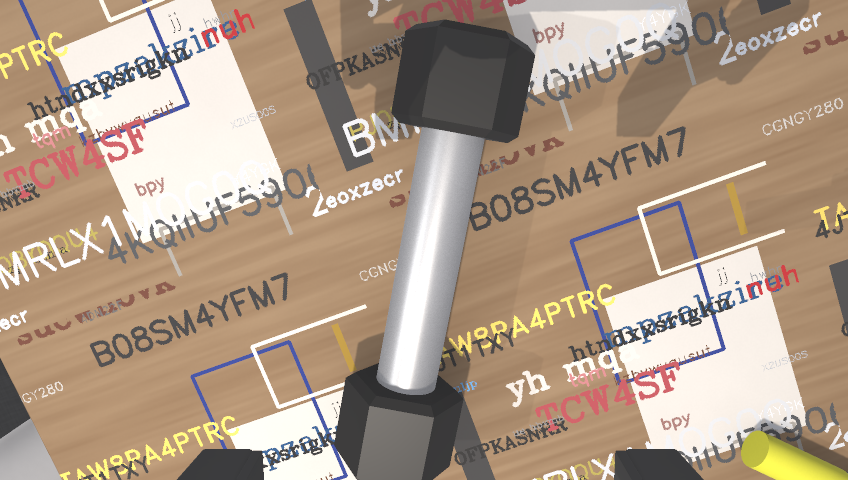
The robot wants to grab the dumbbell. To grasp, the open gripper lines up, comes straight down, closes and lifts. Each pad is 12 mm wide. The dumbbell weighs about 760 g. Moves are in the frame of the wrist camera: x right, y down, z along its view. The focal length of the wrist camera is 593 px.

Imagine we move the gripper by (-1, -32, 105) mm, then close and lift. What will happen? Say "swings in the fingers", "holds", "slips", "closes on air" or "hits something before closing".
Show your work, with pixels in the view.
Open fingertips: (338, 275) and (517, 273)
Their height above the table: 36 mm
Way in: clear.
Between the pads: nothing. They close 3 mm short of it.
Answer: closes on air

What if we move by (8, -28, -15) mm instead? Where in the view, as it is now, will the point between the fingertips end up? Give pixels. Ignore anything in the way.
(492, 344)
